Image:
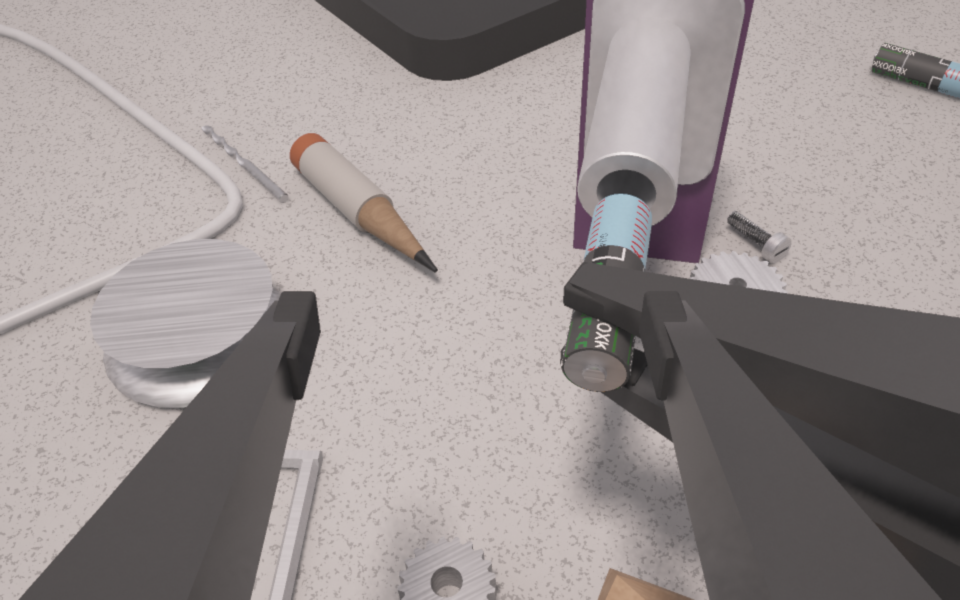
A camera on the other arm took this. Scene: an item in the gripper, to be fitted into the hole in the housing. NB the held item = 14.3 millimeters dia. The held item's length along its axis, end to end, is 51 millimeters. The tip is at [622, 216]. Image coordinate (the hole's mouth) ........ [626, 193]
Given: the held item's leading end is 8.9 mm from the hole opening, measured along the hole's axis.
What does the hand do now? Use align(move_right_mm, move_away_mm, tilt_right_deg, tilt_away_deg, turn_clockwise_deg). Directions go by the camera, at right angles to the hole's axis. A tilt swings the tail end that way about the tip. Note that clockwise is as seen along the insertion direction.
align(-0.1, 0.0, 1, 0, 0)
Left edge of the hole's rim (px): [596, 189]
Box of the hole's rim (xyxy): [596, 169, 656, 216]
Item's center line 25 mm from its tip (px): [610, 286]
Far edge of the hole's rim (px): [622, 215]
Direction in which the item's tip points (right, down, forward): [0.23, -0.71, 0.67]
